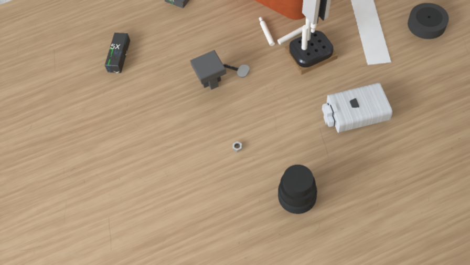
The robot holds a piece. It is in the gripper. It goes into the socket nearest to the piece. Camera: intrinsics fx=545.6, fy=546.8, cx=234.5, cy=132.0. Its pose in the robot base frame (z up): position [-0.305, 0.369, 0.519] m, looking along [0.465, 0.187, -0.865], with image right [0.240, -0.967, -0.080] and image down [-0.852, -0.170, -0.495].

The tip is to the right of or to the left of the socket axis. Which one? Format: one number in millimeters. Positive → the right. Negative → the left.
2.9

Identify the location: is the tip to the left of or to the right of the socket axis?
right

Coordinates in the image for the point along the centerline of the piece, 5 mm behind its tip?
[313, 28]

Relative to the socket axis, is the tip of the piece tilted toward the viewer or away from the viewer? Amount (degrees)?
Can't tell exactly from this view: probably between 18° toward and 19° away. I'd look again from closer, or from another side.

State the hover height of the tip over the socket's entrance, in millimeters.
38.8 mm

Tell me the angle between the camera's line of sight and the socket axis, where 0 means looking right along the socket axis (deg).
38°

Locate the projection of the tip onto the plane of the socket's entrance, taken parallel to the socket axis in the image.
[311, 53]

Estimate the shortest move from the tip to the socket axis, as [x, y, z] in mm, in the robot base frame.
[-1.1, 2.8, 0.0]

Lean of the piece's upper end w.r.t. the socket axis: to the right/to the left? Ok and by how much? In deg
Can't tell exactly from this view: somewhere between 12° left and 18° right. I'd look again from closer, or from another side.

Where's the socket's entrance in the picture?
[308, 53]

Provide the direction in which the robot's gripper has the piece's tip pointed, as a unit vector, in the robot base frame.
[-0.04, 0.04, -1.00]

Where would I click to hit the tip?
[312, 31]
